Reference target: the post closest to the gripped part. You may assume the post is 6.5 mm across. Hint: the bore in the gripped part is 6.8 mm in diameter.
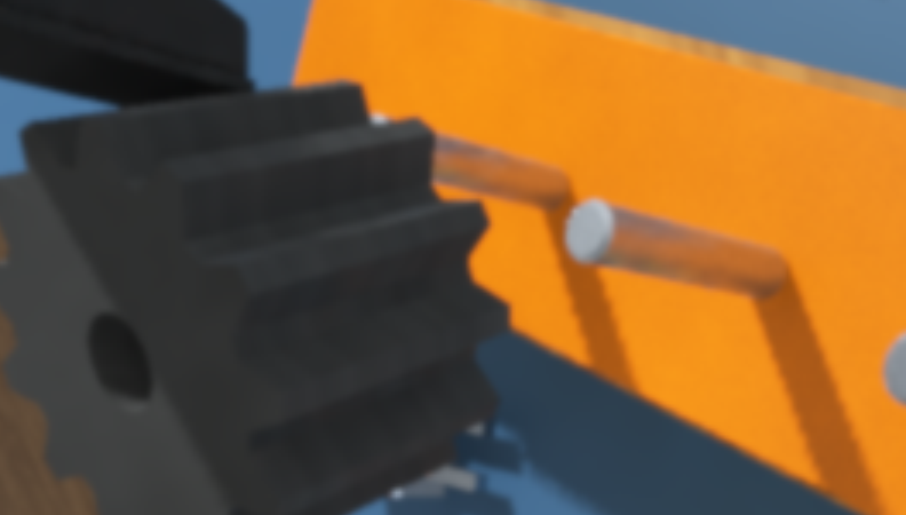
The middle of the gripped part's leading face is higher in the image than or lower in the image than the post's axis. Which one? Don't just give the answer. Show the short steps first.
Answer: Leading end at (355, 288), post at (585, 230)
Gap along the axis ≈ 34.0 mm
Pushed straight on, it lands at (629, 330)
Its miss has a component of 90.0 px toward the bottom of the picture
Scale that way ≈ 9.98 px/mm
Offset = 90.0 / 9.98 = 9.0 mm
So: lower

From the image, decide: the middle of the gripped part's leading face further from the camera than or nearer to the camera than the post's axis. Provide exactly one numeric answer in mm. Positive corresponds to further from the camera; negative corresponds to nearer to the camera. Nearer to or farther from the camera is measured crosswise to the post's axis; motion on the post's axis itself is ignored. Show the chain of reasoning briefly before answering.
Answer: Leading end at (355, 288), post at (585, 230)
Gap along the axis ≈ 34.0 mm
Pushed straight on, it lands at (629, 330)
Its miss has a component of 63.4 px nearer to the camera
Scale that way ≈ 7.33 px/mm
Offset = 63.4 / 7.33 = 8.6 mm
So: -8.6

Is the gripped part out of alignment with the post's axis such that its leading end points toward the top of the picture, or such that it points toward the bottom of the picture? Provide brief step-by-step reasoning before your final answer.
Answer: Leading end at (355, 288)
20 mm back along its center line: (142, 355)
If it were straight, that would be at (114, 251)
The difference has a component of 95.2 px toward the bottom of the picture
At about 14.95 px/mm, that's 95.2 / 14.95 = 6.4 mm
Its tail end leans asin(6.4 / 20) = 19° that way, so its leading end points toward the top of the picture
So: up

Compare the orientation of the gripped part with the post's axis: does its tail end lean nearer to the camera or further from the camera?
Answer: nearer
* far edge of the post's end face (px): (567, 227)
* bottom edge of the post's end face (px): (580, 255)
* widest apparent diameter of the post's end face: 51 px
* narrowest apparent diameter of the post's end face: 36 px
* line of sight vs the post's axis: 43°
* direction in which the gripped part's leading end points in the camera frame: [0.60, -0.35, 0.72]
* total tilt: 21°
